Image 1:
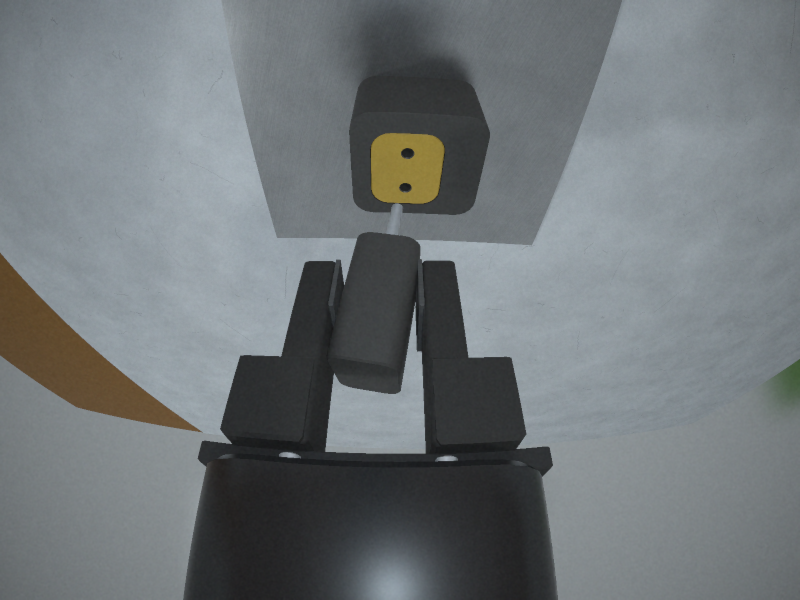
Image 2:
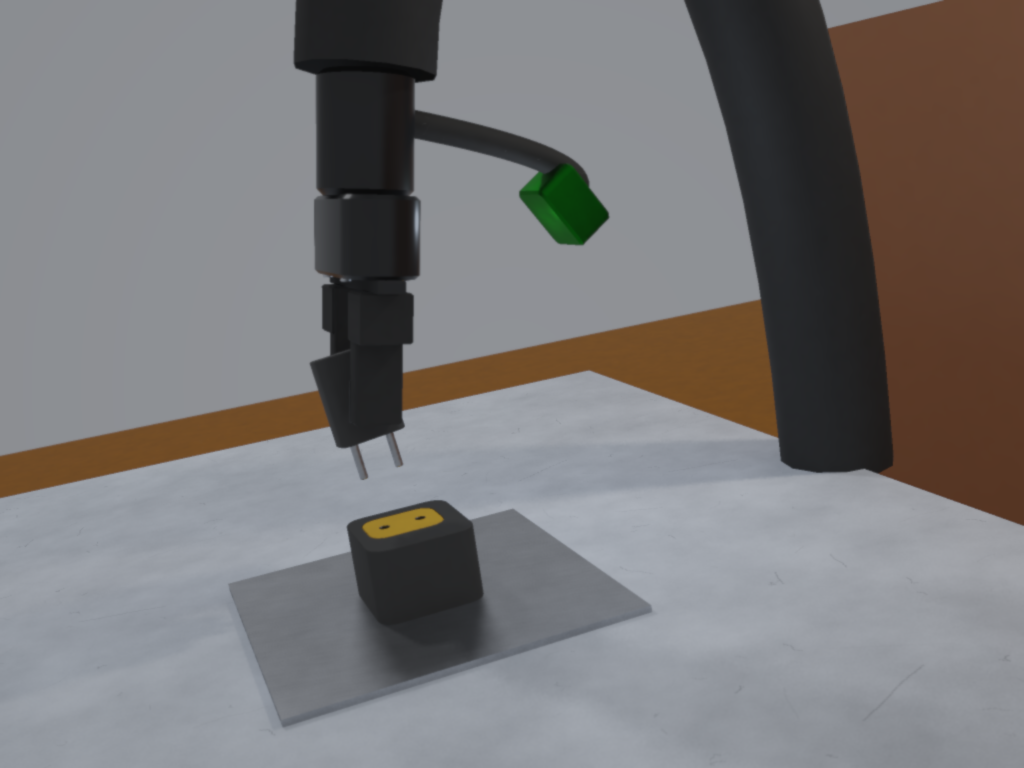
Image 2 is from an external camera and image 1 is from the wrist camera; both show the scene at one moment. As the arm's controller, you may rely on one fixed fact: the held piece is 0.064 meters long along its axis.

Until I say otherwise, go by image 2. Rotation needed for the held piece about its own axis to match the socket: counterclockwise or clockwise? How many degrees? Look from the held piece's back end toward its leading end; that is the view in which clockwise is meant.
clockwise, 2.2°
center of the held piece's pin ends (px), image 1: (398, 222)
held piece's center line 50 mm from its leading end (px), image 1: (373, 339)
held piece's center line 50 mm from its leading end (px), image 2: (352, 377)
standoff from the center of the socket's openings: 27.1 mm
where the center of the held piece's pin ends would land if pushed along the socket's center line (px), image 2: (391, 523)
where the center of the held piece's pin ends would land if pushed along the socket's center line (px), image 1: (398, 180)
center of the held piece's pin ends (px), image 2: (382, 472)
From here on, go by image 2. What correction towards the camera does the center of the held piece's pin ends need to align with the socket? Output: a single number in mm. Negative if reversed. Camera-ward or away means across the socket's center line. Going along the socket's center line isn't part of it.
2.2
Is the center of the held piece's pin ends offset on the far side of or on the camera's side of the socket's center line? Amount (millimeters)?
far side, 2.2 mm
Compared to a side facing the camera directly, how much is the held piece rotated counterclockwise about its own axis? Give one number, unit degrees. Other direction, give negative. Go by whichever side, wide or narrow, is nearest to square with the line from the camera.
12.7
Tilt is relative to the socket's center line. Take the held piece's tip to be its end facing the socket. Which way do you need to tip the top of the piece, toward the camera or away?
toward
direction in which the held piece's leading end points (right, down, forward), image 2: [0.29, 0.95, 0.10]
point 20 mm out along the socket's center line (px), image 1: (407, 201)
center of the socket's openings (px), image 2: (402, 522)
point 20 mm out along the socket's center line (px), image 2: (396, 485)
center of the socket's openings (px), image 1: (406, 171)
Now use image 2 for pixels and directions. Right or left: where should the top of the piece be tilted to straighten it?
right
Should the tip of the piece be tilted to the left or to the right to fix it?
The tip should be tilted to the left.
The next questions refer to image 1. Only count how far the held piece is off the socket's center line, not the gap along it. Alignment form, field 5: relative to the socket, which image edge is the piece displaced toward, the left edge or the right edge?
Left edge
